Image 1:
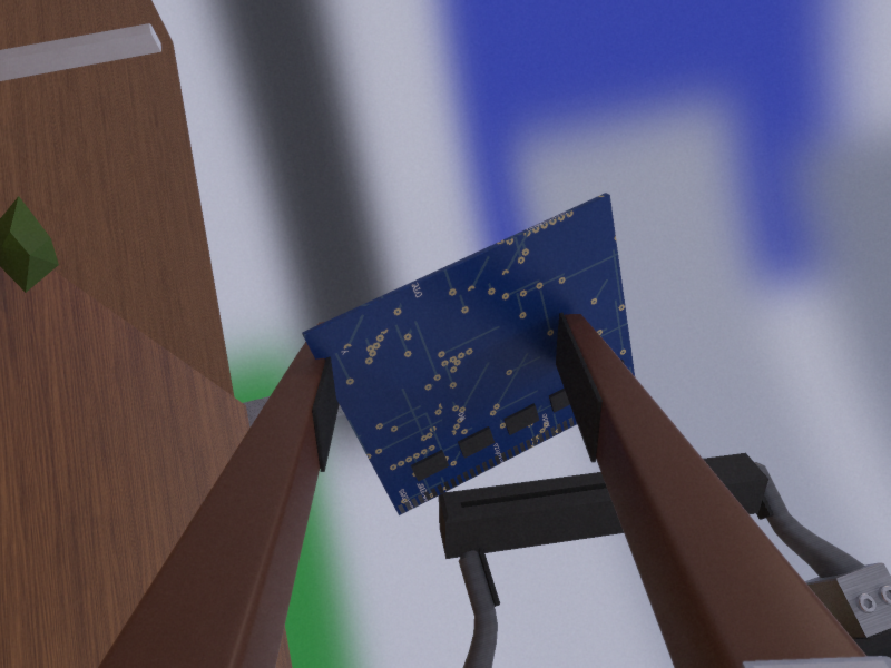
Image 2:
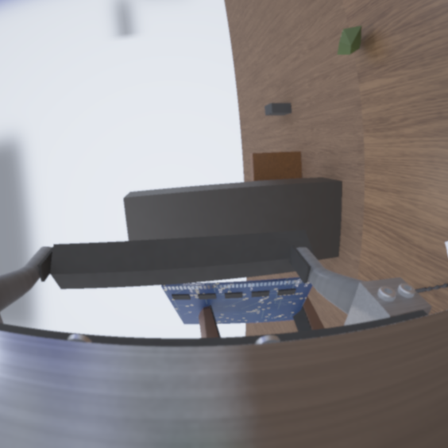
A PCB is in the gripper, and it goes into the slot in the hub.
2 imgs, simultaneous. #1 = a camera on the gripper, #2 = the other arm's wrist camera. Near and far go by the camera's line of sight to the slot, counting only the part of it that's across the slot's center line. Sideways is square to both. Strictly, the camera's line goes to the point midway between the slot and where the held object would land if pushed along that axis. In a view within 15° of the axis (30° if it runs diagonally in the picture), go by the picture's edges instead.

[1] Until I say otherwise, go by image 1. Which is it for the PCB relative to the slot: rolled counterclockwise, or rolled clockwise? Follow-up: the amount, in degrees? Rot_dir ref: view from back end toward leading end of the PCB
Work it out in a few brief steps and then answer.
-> Across its leading end, its midline runs from (403, 511) to (631, 395)
Matched to the slot, that would run from (398, 493) to (643, 409)
So it's rolled about 11° counterclockwise
So: Counterclockwise, 11°

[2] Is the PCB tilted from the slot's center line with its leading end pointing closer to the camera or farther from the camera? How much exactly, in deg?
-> Farther, 11°

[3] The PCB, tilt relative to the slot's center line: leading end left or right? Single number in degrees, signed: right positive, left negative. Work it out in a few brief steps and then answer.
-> Leading end at (520, 451)
50 mm back along its center line: (478, 316)
If it were straight, that would be at (529, 295)
The difference has a component of 46.3 px left
At about 4.08 px/mm, that's 46.3 / 4.08 = 11.3 mm
Its back end leans asin(11.3 / 50) = 13° that way, so its leading end points right
So: 13

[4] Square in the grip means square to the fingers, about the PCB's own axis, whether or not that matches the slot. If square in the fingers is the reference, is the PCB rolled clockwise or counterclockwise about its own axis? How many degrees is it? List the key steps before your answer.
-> Across its leading end, its midline runs from (403, 511) to (631, 395)
Square in the fingers, that would run from (397, 478) to (650, 423)
So it's rolled about 20° counterclockwise
So: Counterclockwise, 20°

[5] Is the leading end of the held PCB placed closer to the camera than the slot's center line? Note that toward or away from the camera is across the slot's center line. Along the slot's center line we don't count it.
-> Yes

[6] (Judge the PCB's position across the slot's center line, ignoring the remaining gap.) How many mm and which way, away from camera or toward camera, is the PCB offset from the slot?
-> 7.9 mm toward the camera.
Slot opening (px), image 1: (586, 488)
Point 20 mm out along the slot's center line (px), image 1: (593, 436)
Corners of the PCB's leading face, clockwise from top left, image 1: (403, 509), (629, 393), (632, 396), (404, 513)
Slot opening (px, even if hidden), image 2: (201, 271)
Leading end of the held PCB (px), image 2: (238, 282)
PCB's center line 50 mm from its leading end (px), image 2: (239, 315)
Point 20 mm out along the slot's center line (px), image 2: (194, 288)
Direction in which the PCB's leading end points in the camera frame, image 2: [-0.21, -0.61, -0.77]
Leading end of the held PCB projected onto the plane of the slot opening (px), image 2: (249, 266)
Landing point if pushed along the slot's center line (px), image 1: (517, 497)

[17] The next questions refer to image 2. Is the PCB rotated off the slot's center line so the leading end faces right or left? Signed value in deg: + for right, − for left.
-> -16

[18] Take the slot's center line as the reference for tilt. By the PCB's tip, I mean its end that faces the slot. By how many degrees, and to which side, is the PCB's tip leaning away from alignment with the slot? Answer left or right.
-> 16 degrees, left
